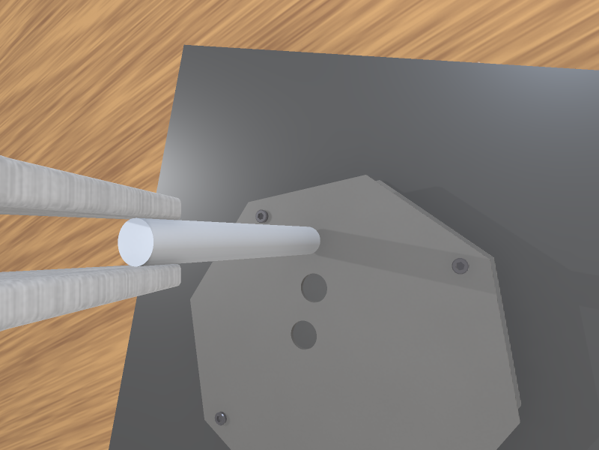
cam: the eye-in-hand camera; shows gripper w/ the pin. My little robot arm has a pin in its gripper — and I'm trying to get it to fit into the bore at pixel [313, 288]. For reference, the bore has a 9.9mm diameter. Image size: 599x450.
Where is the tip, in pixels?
(307, 240)

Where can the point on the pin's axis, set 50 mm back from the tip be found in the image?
(217, 241)

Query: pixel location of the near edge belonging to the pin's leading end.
(320, 238)

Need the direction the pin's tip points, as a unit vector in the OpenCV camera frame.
[0.45, 0.03, 0.89]

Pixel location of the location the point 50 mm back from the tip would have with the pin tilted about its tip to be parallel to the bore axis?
(217, 241)

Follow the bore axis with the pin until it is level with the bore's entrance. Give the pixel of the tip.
(311, 240)

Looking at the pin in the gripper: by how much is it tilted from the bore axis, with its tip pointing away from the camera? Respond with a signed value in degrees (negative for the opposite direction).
0

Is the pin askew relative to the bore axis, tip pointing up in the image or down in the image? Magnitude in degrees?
0°
